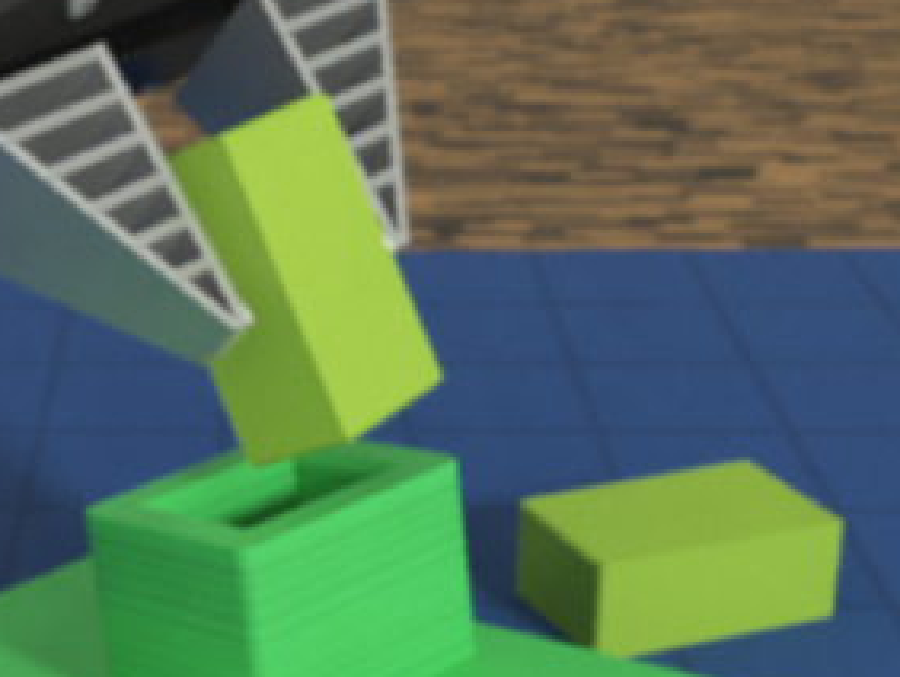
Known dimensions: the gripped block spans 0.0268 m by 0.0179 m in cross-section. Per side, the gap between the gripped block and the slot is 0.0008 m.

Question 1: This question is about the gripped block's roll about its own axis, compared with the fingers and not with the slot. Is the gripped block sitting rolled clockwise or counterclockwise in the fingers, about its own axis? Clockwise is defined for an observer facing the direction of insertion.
Counterclockwise
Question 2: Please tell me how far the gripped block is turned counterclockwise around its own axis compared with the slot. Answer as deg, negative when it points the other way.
12
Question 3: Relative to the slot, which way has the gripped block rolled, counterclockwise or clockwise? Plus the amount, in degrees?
Counterclockwise, 12 degrees
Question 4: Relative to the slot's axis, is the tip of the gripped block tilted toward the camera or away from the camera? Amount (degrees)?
Toward, 8 degrees
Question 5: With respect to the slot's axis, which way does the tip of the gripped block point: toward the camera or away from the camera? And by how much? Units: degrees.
Toward, 8 degrees
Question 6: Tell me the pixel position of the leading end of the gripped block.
(348, 425)
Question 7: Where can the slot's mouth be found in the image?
(270, 484)
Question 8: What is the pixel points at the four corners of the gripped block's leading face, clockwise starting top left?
(257, 467), (348, 408), (437, 383), (348, 442)
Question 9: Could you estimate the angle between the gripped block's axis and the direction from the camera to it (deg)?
81 degrees
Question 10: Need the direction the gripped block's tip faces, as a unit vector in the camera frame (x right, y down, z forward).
[0.39, 0.92, 0.08]
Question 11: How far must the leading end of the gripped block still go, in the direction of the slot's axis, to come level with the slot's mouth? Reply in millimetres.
8 mm
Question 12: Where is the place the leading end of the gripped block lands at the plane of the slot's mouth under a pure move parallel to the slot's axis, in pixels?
(354, 475)
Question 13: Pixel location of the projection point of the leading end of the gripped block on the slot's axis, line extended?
(263, 435)
